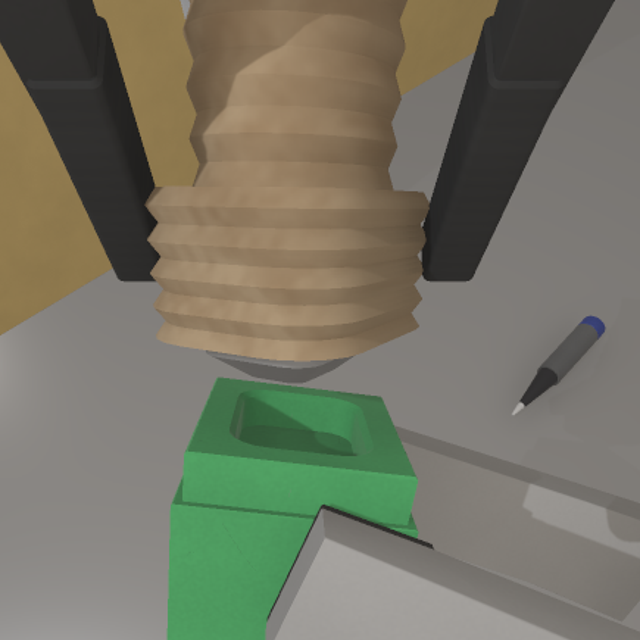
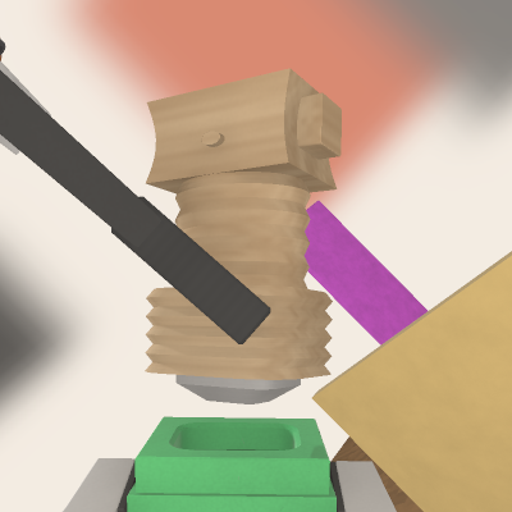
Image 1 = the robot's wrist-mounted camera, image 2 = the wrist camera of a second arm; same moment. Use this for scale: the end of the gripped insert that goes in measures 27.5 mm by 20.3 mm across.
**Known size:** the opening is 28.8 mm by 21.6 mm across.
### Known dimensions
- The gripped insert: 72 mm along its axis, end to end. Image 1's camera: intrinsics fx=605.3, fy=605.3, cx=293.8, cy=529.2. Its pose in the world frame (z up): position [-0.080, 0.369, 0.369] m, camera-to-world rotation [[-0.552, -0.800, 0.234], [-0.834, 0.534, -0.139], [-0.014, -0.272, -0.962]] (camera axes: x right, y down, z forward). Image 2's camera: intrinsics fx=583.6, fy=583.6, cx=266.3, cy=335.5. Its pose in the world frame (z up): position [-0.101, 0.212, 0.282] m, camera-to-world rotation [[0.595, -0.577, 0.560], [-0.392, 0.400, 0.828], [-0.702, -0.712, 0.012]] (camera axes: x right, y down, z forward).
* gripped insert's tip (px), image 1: [294, 371]
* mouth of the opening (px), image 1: [301, 419]
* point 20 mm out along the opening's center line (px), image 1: [317, 299]
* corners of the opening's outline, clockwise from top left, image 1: [245, 388], [354, 401], [371, 456], [232, 441]
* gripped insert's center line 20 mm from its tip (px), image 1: [295, 240]
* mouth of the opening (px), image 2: [236, 435]
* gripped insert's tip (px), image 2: [238, 400]
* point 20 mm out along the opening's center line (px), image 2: [237, 353]
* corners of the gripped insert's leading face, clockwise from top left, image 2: [201, 400], [226, 396], [274, 400], [251, 404]
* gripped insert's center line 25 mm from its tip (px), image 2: [240, 298]
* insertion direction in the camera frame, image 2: [-0.01, 0.99, 0.11]
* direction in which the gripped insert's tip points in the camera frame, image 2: [-0.02, 1.00, 0.01]
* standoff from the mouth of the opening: 8.1 mm
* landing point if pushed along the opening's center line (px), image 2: [237, 432]
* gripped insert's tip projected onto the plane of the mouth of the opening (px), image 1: [288, 417]

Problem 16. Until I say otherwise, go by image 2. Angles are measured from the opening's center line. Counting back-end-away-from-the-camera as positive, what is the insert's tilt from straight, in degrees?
6.1 degrees

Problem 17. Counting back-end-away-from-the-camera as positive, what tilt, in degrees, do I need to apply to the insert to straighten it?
-6.1 degrees

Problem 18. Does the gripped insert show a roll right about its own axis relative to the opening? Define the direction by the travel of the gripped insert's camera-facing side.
no

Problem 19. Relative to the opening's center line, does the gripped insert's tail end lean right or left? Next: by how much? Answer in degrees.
right, 0.5°

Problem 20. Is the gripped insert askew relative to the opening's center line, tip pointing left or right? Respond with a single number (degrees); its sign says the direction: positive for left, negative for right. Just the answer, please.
0.5

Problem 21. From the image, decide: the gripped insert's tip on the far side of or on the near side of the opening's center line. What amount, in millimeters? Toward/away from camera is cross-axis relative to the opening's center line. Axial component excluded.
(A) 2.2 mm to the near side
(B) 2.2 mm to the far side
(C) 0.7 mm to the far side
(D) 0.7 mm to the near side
B

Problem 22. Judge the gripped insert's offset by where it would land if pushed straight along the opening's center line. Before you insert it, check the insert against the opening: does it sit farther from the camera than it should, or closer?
Farther

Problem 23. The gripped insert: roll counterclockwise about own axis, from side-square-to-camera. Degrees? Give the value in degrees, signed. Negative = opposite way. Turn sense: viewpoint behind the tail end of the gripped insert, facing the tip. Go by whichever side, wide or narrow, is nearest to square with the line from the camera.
-32.8

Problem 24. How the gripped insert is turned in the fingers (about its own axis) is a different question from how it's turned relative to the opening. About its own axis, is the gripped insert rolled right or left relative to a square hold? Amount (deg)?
left, 30.6°
